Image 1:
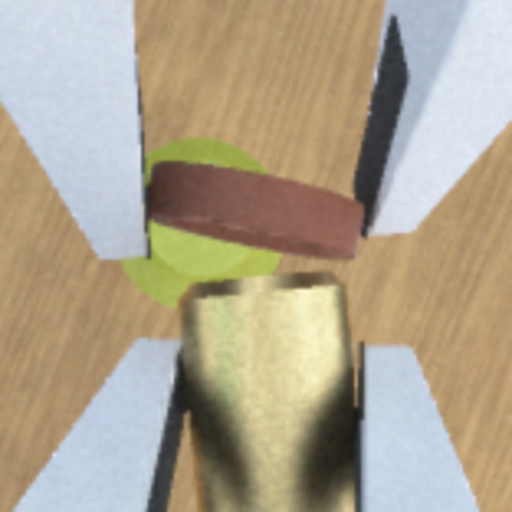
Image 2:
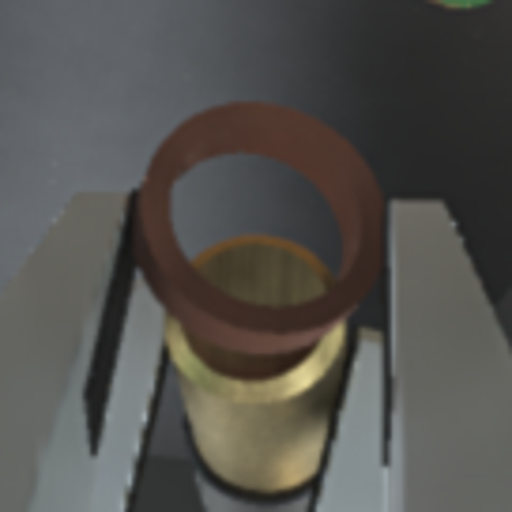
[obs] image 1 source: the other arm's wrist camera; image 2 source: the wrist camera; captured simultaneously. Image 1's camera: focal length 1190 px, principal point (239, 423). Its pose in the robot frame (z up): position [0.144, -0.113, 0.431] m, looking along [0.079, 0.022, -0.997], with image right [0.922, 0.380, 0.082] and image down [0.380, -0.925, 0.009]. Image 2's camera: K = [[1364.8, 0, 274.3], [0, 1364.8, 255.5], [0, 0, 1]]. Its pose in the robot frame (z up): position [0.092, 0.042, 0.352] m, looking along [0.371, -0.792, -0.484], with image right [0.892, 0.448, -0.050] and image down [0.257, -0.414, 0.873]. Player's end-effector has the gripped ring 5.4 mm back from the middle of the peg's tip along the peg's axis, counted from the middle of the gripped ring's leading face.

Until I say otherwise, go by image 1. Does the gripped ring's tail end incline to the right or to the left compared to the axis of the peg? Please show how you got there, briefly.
Leading end at (248, 238)
10 mm back along its center line: (263, 164)
If it were straight, that would be at (241, 163)
The difference has a component of 21.7 px to the right
At about 7.51 px/mm, that's 21.7 / 7.51 = 2.9 mm
Its tail end leans asin(2.9 / 10) = 17° that way, so its leading end points to the left
Answer: Right

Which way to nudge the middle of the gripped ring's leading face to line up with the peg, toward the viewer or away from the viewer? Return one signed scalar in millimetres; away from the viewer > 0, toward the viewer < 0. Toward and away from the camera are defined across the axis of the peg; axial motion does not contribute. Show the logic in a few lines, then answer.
Image 1: leading end at (248, 238), peg at (260, 277)
Image 2: leading end at (252, 238), peg at (253, 311)
Let g be the gap along the axis, d the offset away from image 1's camera, and s the offset to the right in image 1
s ≈ -1.1 mm
In image 1 it looks 5.3 mm out along the axis: 1.0 g - 0.02 d = 5.3
In image 2 it looks 8.5 mm out along the axis: 0.38 g + 0.89 d - 0.25 s = 8.5
Solving: g = 5.4 mm, d = 6.9 mm
Answer: -6.9
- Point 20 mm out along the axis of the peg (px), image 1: (245, 119)
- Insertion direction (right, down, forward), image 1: [0.09, 0.99, 0.10]
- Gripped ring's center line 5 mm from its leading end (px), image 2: (263, 220)
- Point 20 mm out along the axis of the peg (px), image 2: (245, 240)
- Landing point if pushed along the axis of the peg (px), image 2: (254, 256)
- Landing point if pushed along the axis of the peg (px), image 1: (252, 279)

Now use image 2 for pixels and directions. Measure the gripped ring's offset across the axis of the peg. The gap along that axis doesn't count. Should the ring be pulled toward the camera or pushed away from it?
pulled

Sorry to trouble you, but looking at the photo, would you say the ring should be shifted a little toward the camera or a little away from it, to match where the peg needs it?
toward
